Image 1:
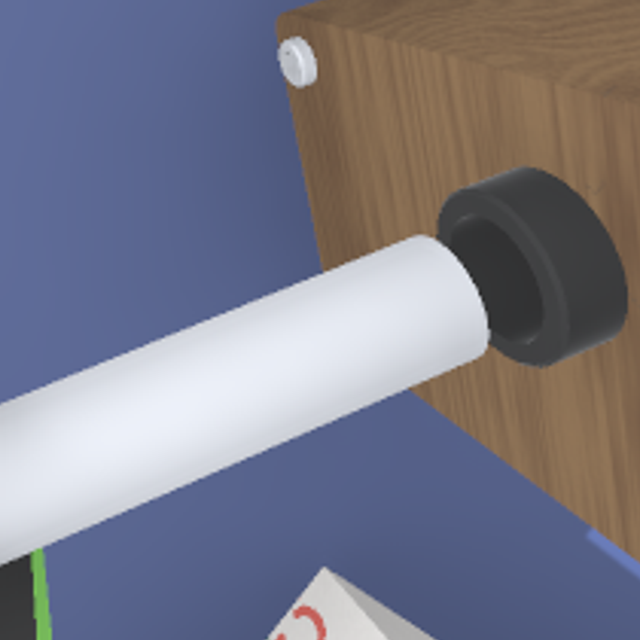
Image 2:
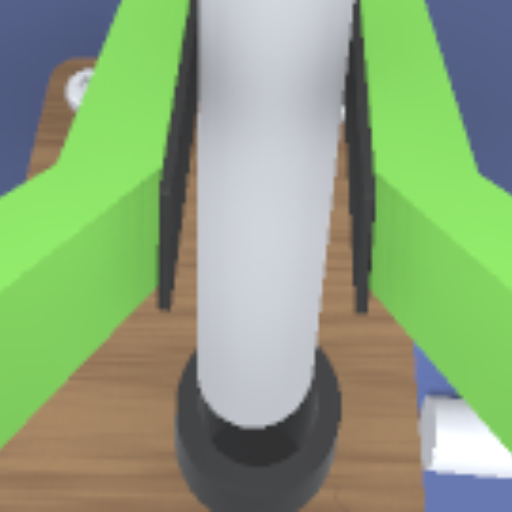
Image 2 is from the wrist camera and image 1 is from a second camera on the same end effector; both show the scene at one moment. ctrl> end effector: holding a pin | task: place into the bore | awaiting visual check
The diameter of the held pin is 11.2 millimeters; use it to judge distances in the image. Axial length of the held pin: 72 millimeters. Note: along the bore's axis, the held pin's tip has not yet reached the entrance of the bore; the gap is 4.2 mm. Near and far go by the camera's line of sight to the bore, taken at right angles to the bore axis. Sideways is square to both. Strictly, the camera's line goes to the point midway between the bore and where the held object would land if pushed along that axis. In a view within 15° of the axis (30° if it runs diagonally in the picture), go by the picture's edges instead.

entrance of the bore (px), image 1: (494, 278)
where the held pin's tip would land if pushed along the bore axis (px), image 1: (485, 280)
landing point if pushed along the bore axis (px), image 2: (253, 385)
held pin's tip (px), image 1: (443, 296)
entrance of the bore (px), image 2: (259, 399)
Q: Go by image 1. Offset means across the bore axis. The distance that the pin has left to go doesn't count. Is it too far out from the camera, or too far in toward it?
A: Too far out from the camera, 1.4 mm.
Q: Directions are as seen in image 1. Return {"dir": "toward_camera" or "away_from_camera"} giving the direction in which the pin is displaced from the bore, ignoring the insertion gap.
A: {"dir": "away_from_camera"}
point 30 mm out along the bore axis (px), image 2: (276, 219)
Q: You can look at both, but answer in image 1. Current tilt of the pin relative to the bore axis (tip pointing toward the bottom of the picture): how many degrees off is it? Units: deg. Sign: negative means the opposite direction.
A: -1
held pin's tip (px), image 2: (255, 363)
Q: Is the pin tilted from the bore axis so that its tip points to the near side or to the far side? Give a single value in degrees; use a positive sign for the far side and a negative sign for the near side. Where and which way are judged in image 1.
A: 0
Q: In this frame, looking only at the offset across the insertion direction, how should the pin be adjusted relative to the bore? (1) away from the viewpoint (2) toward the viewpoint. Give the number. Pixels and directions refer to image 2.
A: 2
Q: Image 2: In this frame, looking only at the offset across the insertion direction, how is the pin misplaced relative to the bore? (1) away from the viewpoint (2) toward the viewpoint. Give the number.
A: 1
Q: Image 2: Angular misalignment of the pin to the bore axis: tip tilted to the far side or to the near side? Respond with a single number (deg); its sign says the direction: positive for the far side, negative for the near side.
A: 0
